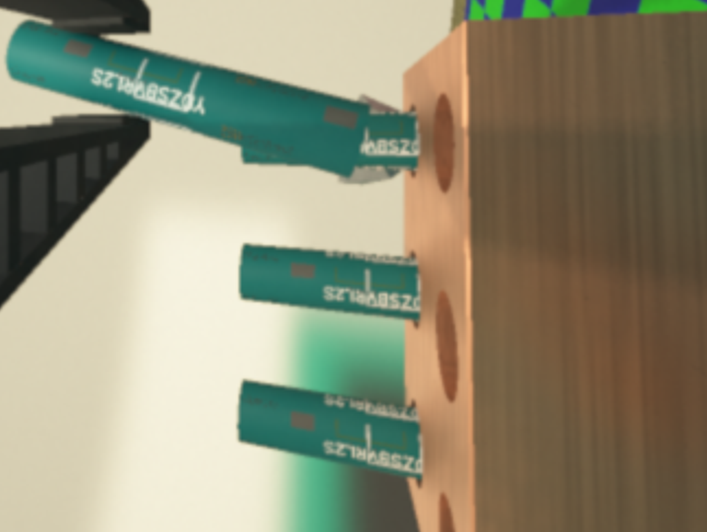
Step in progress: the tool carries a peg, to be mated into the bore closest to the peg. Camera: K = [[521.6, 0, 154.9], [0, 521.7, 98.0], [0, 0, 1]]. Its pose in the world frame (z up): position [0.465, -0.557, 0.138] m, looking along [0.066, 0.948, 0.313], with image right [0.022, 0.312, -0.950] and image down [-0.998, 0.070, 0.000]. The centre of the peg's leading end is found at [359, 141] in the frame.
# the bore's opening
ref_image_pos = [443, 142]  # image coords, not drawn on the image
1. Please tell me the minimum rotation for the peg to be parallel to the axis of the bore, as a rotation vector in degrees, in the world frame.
[-2, -15, 0]
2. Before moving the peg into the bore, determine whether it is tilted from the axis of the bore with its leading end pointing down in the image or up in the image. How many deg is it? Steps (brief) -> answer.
Leading end at [359, 141]
50 mm back along its center line: [135, 80]
If it were straight, that would be at [130, 135]
The difference has a component of 54.8 px up in the image
At about 4.29 px/mm, that's 54.8 / 4.29 = 12.8 mm
Its tail end leans asin(12.8 / 50) = 15° that way, so its leading end points down in the image
Answer: Down, 15 degrees
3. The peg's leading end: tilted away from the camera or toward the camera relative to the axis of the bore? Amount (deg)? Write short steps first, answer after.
If it were straight, the peg would be seen about 87° from end-on
It's seen about 85° from end-on
Its tail end leans 87 - 85 = 2° toward the camera, so its leading end points away from the camera
Answer: Away, 2 degrees
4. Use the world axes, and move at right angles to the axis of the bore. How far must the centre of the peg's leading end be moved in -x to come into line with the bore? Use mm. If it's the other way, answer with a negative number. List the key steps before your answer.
Move down in the image ≈ -0.2 mm, along [-1.00, -0.01, 0.00]
Move away from the camera ≈ 1.6 mm, along [-0.01, 1.00, 0.00]
x: -0.2 × -1.0 + 1.6 × -0.01 = 0.2 mm
Answer: -0.2
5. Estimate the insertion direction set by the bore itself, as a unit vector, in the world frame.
[0.00, 0.00, -1.00]
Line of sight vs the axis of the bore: 79 degrees
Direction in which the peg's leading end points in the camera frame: [0.92, 0.26, -0.28]
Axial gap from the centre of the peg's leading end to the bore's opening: 15.5 mm
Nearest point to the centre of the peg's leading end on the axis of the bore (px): [358, 140]
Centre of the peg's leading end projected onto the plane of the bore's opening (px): [444, 143]
